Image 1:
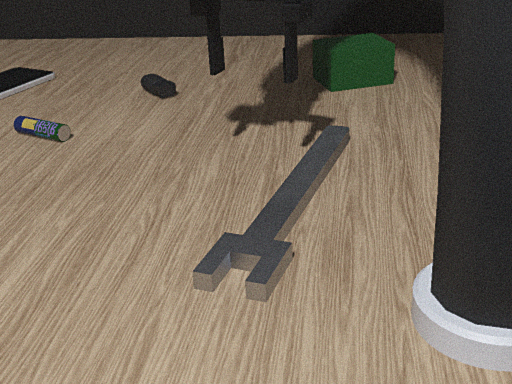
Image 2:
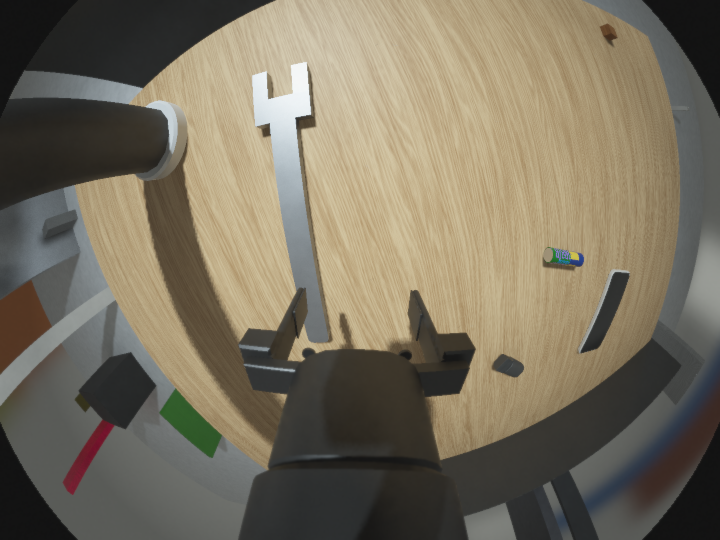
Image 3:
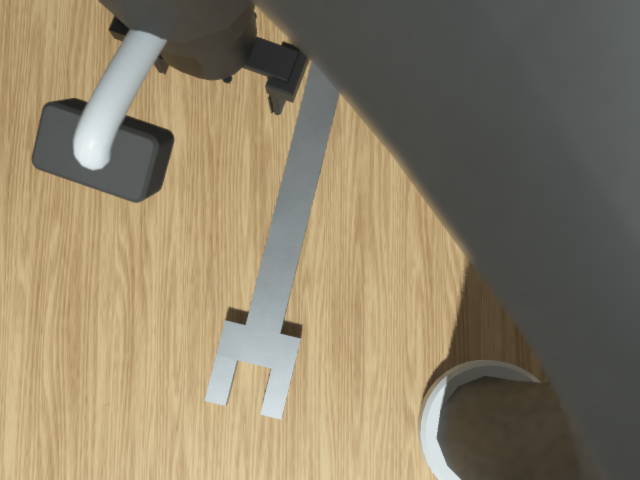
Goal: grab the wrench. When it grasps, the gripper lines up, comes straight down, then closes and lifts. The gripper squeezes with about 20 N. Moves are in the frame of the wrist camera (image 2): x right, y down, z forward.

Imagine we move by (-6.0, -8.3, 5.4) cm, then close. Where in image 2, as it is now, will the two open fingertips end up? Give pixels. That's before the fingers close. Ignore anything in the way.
(259, 200) and (327, 198)

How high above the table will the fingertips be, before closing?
0.5 cm

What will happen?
It's held firmly, and lifts cleanly.
